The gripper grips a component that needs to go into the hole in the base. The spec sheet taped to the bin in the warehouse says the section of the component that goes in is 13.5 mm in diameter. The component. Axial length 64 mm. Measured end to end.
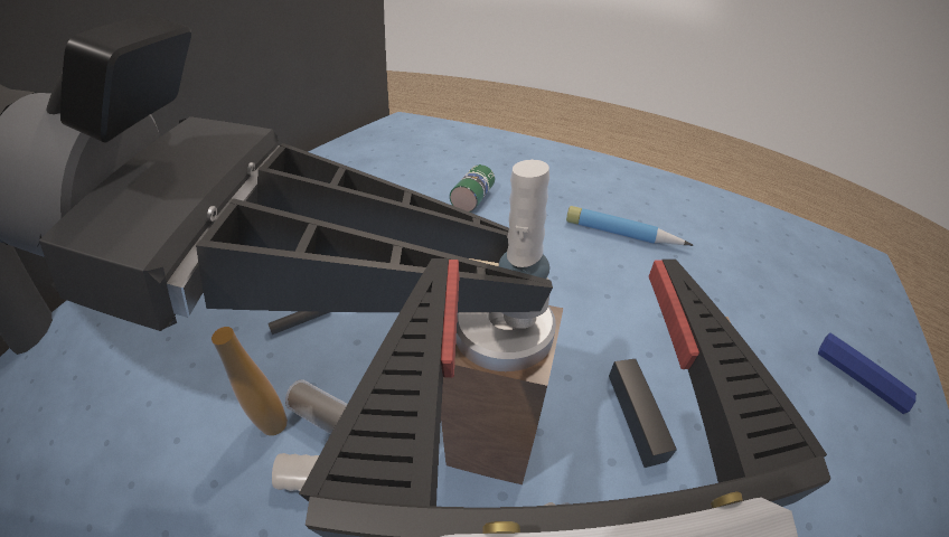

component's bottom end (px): (520, 318)
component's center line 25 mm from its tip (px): (524, 266)
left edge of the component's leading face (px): (504, 317)
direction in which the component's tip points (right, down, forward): [-0.02, 0.87, 0.50]
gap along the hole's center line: 1.8 mm
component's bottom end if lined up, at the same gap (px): (507, 312)
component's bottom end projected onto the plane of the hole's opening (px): (519, 321)

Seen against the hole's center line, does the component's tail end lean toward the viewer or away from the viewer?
away

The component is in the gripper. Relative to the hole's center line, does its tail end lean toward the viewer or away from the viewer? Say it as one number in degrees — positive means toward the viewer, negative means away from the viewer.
-8

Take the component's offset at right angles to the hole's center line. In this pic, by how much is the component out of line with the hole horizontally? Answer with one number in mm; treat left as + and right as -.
-5.7 mm

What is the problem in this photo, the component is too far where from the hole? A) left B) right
B

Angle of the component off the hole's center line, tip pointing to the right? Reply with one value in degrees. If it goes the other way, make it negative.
1

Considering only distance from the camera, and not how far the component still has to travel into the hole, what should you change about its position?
Move it farther from the camera

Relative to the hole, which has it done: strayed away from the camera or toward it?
toward
